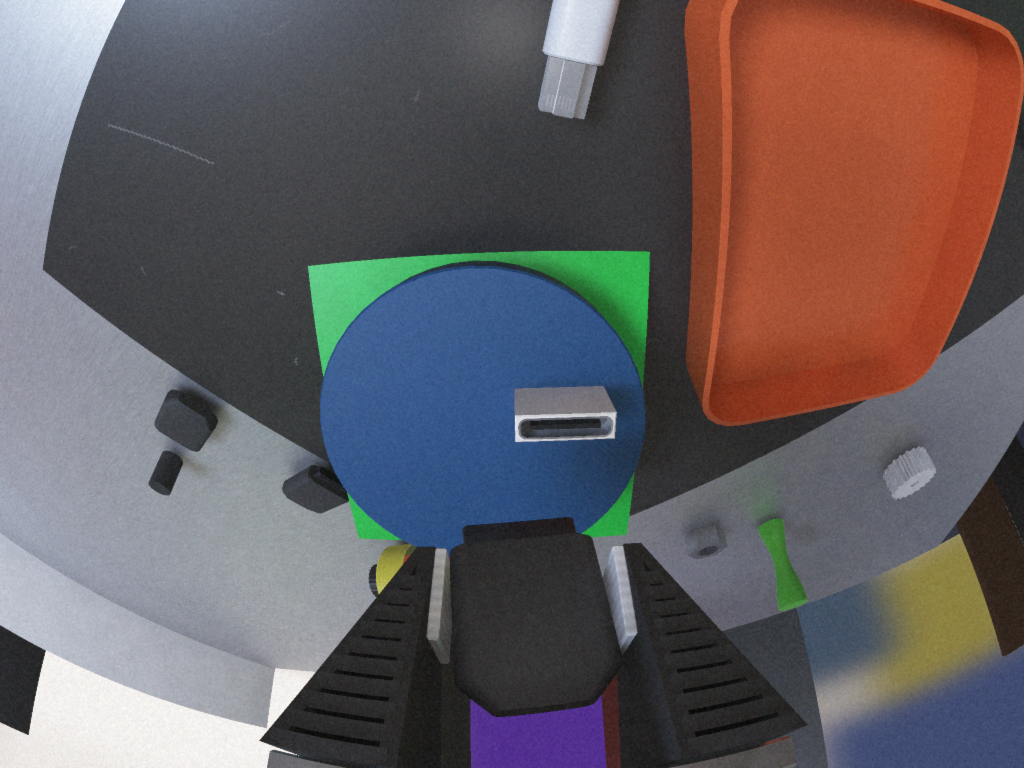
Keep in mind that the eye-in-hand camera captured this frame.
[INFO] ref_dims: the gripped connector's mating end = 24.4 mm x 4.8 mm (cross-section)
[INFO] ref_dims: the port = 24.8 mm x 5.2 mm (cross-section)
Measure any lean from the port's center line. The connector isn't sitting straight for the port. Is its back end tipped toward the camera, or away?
Away
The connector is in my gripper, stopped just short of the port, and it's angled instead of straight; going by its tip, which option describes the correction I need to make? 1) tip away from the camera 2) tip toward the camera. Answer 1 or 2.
1
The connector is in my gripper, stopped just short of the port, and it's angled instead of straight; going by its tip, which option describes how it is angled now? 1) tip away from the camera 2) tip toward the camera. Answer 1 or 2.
2
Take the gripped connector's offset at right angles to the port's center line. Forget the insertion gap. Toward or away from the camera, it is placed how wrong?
Too far away from the camera
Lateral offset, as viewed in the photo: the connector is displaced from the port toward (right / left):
Left
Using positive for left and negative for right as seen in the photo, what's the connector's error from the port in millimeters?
+14.5 mm
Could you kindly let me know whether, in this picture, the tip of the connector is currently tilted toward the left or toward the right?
The tip is tilted toward the left.
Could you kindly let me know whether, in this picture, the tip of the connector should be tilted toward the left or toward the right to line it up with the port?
The tip should be tilted toward the right.
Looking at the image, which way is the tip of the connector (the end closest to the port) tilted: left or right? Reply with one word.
left
